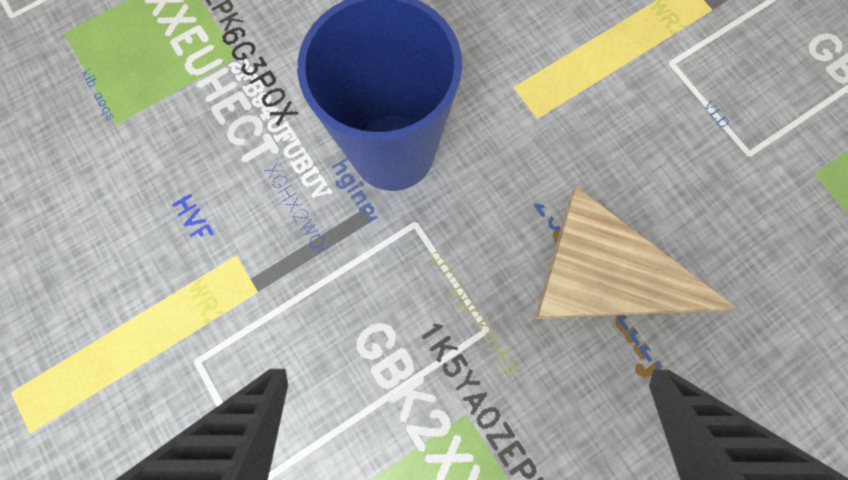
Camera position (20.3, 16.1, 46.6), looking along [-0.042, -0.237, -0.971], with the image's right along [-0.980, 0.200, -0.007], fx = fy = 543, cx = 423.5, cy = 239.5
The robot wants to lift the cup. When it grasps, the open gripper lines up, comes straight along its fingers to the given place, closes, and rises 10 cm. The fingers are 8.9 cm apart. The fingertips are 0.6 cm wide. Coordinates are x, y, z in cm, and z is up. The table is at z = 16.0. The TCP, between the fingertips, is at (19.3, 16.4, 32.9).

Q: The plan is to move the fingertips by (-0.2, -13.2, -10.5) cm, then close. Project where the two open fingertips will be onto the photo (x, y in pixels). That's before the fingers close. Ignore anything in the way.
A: (307, 104) and (488, 104)

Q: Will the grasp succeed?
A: Yes
